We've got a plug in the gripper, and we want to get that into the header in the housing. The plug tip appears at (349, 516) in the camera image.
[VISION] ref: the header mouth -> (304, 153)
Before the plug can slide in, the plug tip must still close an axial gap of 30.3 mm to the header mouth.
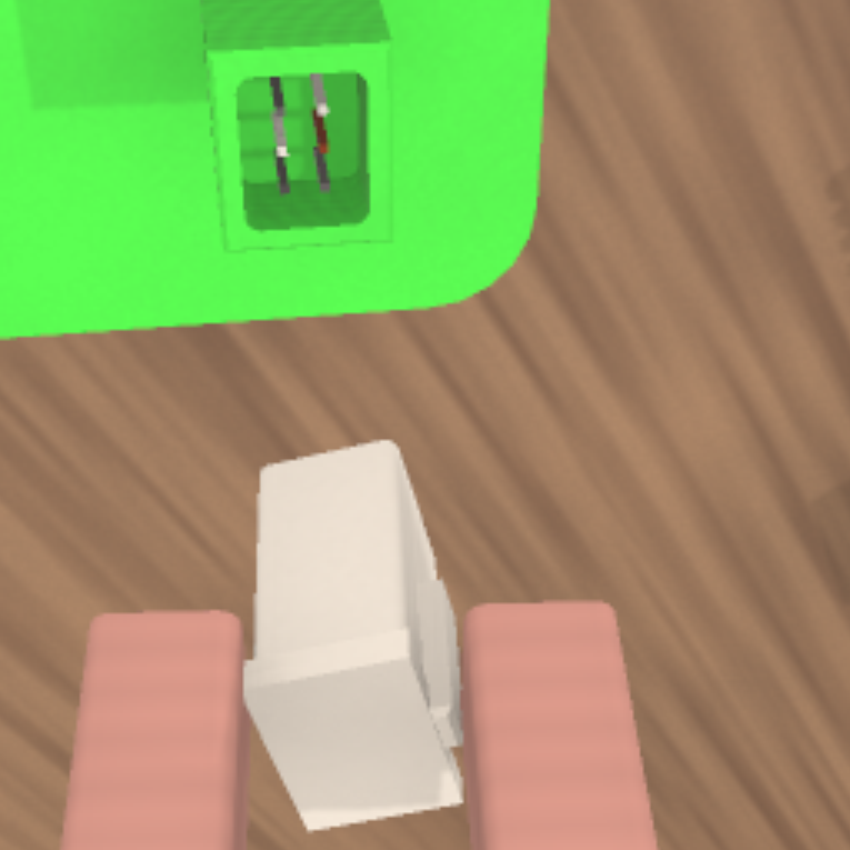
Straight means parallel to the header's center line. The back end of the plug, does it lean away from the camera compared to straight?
Yes
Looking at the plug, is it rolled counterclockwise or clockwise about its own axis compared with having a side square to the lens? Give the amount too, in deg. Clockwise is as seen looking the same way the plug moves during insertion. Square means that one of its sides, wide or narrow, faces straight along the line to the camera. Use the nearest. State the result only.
Counterclockwise, 14.3 degrees
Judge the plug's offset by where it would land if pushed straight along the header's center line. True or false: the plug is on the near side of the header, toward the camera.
False
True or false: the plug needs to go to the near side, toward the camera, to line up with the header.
True
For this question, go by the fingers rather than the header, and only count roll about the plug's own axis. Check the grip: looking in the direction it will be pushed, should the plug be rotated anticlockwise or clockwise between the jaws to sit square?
It should be rotated clockwise between the jaws.
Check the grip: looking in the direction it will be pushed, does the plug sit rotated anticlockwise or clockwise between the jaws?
It sits rotated anticlockwise between the jaws.
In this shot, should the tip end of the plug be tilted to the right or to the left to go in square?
It should be tilted to the left.
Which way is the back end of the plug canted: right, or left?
It's canted left.
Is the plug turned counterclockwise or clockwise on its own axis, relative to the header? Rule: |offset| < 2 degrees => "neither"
Counterclockwise
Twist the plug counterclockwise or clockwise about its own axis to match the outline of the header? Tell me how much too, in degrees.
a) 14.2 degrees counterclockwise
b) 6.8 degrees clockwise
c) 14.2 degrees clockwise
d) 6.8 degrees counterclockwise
c
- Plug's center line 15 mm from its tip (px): (354, 700)
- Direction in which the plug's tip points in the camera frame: [-0.03, -0.72, 0.69]
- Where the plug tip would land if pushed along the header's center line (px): (307, 262)
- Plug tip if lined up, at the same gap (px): (348, 397)
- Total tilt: 6.1 degrees
